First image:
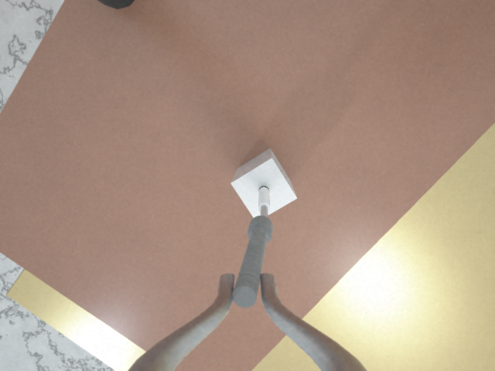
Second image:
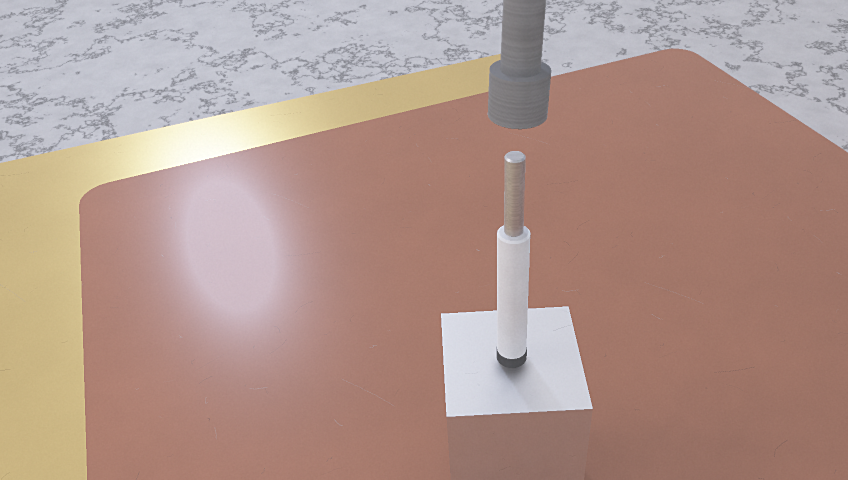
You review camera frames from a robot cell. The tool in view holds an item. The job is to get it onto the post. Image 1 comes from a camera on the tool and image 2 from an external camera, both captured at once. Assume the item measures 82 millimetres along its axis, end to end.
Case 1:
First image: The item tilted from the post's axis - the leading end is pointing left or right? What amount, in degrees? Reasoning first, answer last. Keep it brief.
Leading end at (261, 226)
50 mm back along its center line: (252, 261)
If it were straight, that would be at (260, 262)
The difference has a component of 7.8 px left
At about 1.97 px/mm, that's 7.8 / 1.97 = 4.0 mm
Its back end leans asin(4.0 / 50) = 5° that way, so its leading end points right
=> Right, 5°

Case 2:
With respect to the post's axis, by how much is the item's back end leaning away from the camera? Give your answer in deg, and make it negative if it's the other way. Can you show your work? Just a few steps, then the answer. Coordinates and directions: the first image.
Leading end at (261, 226)
50 mm back along its center line: (252, 261)
If it were straight, that would be at (260, 262)
The difference has a component of 0.6 px toward the camera
At about 1.81 px/mm, that's 0.6 / 1.81 = 0.3 mm
Its back end leans asin(0.3 / 50) = 0° that way
=> 0

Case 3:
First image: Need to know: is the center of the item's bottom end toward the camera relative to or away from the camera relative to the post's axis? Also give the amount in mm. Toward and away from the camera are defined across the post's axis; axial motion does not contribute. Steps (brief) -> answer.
The first image: leading end at (261, 226), post at (264, 220)
The second image: leading end at (517, 116), post at (515, 155)
Let g be the gap along the axis, d the offset away from the first image's camera, and s the offset to the right in the first image
s ≈ -1.9 mm
In the first image it looks 4.1 mm out along the axis: 0.34 g + 0.94 d + 0.01 s = 4.1
In the second image it looks 10.2 mm out along the axis: 0.84 g + 0.23 d - 0.5 s = 10.2
Solving: g = 10.9 mm, d = 0.4 mm
=> Away, 0.4 mm
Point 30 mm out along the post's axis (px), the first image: (264, 237)
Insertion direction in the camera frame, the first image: [0.05, -0.23, 0.97]
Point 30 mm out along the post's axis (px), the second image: (516, 51)
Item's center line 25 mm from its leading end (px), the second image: (523, 22)
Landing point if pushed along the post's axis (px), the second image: (516, 151)
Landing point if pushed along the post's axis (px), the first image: (261, 220)

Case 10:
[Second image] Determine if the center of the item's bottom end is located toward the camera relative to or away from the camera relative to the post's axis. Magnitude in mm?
Away, 1.9 mm

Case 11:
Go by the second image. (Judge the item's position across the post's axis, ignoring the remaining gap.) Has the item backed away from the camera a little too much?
Yes
